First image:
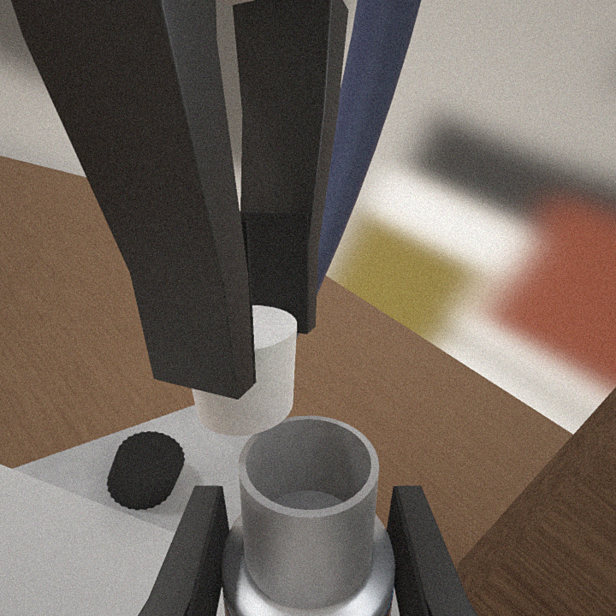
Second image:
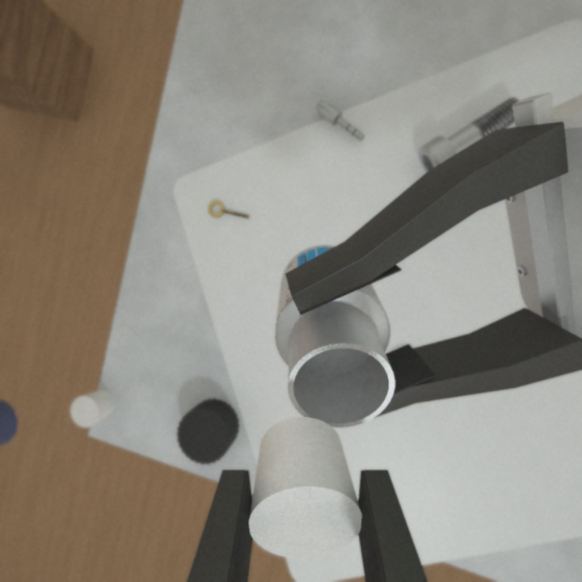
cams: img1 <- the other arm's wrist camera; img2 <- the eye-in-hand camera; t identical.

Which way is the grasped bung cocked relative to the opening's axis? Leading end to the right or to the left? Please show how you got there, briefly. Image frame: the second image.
Leading end at (300, 448)
20 mm back along its center line: (304, 506)
If it were straight, that would be at (301, 507)
The difference has a component of 3.5 px to the right
At about 3.52 px/mm, that's 3.5 / 3.52 = 1.0 mm
Its back end leans asin(1.0 / 20) = 3° that way, so its leading end points to the left
Answer: Left
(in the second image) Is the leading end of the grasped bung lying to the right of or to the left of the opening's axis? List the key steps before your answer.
Leading end at (300, 448), opening at (340, 388)
Gap along the axis ≈ 0.8 mm
Pushed straight in, it lands at (300, 446)
Its miss has a component of 44.2 px to the left
Scale that way ≈ 3.09 px/mm
Offset = 44.2 / 3.09 = 14.3 mm
Answer: Left
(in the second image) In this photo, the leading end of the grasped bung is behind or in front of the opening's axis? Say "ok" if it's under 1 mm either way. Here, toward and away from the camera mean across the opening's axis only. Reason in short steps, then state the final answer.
The second image: leading end at (300, 448), opening at (340, 388)
The first image: leading end at (246, 403), opening at (308, 457)
Let g be the gap along the axis, d the offset away from the second image's camera, and s the offset to the right in the second image
s ≈ -14.3 mm
In the second image it looks 17.4 mm out along the axis: 0.66 g + 0.75 d + 0.08 s = 17.4
In the first image it looks -18.4 mm across the axis (right is positive): -0.95 d - 0.31 s = -18.4
Solving: g = 0.8 mm, d = 24.0 mm
Answer: Behind
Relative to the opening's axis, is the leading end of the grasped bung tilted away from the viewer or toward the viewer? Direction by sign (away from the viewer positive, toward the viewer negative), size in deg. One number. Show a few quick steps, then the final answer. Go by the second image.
If it were straight, the grasped bung would be seen about 50° from end-on
It's seen about 49° from end-on
Its back end leans 50 - 49 = 1° toward the viewer, so its leading end points away from the viewer
Answer: +1
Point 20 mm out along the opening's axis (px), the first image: (308, 382)
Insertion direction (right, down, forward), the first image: [0.00, 0.95, 0.31]
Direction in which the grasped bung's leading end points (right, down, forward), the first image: [0.01, 0.93, 0.36]
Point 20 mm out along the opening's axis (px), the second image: (349, 441)
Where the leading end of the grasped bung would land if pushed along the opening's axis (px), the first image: (246, 405)
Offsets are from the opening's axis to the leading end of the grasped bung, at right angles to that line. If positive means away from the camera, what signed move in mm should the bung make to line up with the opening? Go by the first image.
-23.0 mm
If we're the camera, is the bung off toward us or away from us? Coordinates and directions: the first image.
away from us
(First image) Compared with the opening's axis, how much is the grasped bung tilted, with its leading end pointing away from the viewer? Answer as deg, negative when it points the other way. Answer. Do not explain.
+3
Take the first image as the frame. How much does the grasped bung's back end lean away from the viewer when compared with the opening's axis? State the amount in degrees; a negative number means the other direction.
-3
